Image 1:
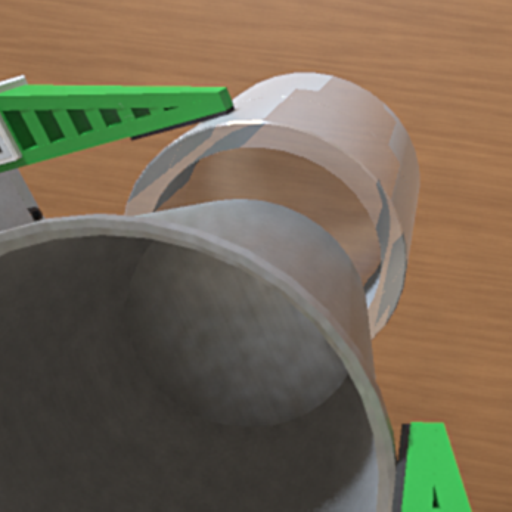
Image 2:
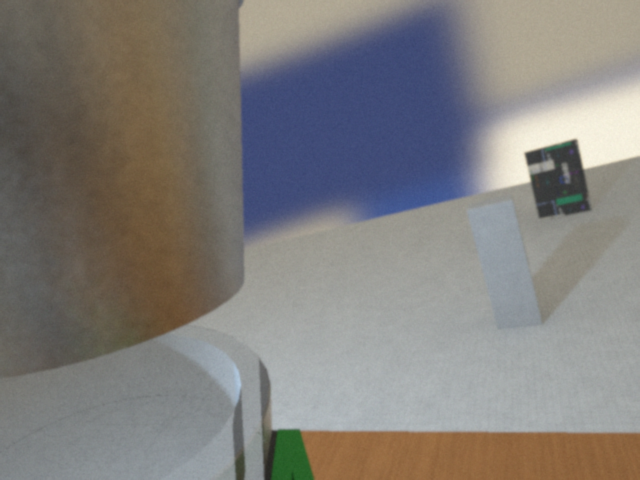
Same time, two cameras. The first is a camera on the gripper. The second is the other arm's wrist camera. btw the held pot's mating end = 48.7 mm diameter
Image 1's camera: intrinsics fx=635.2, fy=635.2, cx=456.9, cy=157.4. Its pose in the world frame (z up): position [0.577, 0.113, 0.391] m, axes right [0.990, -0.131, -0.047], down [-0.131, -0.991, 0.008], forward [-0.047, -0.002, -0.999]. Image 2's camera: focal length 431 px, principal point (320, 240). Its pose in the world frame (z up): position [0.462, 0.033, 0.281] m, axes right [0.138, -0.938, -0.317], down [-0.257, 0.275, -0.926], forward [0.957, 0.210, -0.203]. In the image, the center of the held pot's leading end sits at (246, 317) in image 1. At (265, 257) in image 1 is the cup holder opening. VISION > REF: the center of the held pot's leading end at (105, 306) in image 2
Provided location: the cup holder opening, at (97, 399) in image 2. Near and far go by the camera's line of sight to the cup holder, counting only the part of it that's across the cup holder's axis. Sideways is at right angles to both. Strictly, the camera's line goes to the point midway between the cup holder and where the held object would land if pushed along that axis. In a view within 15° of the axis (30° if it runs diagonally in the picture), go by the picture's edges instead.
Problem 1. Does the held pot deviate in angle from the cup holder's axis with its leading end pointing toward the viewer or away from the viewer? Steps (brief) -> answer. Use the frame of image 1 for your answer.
If it were straight, the held pot would be seen about 37° from end-on
It's seen about 29° from end-on
Its tail end leans 37 - 29 = 8° toward the viewer, so its leading end points away from the viewer
So: Away

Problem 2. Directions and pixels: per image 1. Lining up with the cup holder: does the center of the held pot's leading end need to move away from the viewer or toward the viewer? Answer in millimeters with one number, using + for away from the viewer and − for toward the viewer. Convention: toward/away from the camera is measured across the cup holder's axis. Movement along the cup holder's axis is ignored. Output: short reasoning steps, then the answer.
Image 1: leading end at (246, 317), cup holder at (265, 257)
Image 2: leading end at (105, 306), cup holder at (97, 399)
Let g be the gap along the axis, d the offset away from image 1's camera, and s the offset to the right in image 1
s ≈ 3.0 mm
In image 1 it looks 11.9 mm out along the axis: 0.53 g + 0.85 d - 0.02 s = 11.9
In image 2 it looks 14.8 mm out along the axis: 0.85 g - 0.51 d + 0.1 s = 14.8
Solving: g = 18.6 mm, d = 2.5 mm
So: -2.5

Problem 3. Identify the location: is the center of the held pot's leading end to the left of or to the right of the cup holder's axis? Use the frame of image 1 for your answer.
Right
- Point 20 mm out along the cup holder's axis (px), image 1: (235, 305)
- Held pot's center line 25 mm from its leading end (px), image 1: (198, 381)
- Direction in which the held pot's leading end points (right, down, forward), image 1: [-0.02, -0.17, 0.99]
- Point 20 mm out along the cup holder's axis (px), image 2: (81, 299)
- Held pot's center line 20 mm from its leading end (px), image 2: (75, 193)
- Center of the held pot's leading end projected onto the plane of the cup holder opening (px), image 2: (118, 398)
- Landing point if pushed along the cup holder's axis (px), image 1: (272, 271)

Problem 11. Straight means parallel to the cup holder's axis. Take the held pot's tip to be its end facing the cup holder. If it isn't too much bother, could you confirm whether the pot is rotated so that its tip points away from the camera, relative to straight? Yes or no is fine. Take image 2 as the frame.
No

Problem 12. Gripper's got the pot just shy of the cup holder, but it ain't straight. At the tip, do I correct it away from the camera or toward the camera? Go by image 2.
Away
